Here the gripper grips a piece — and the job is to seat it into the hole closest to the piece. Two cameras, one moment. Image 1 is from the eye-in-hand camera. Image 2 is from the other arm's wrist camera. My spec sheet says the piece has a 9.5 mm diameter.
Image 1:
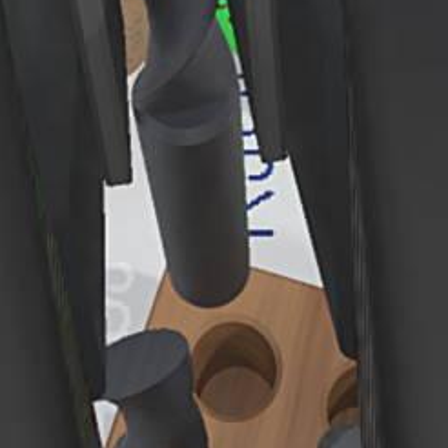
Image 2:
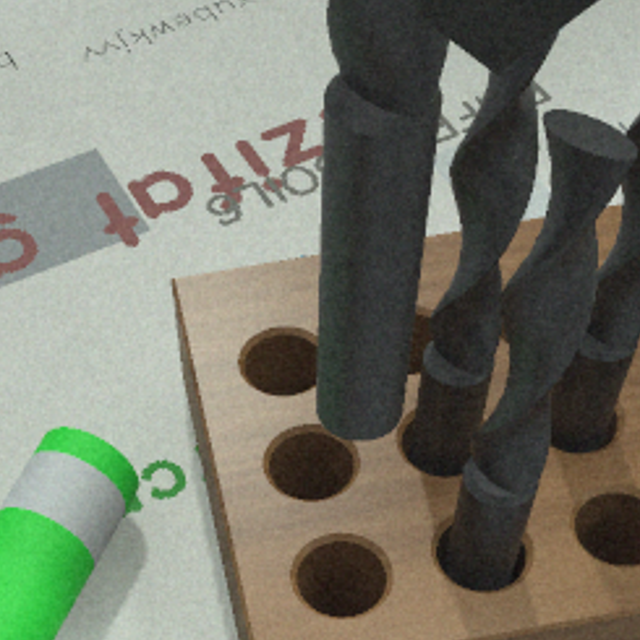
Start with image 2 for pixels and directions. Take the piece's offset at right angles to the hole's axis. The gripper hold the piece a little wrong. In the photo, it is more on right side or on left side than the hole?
Right side

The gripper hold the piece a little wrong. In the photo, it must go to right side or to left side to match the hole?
Left side

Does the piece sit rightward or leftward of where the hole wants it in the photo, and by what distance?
Rightward, 1 mm

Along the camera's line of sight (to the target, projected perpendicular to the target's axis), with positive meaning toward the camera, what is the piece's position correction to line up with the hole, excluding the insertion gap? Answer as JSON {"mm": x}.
{"mm": -1}

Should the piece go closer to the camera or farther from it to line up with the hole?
Farther
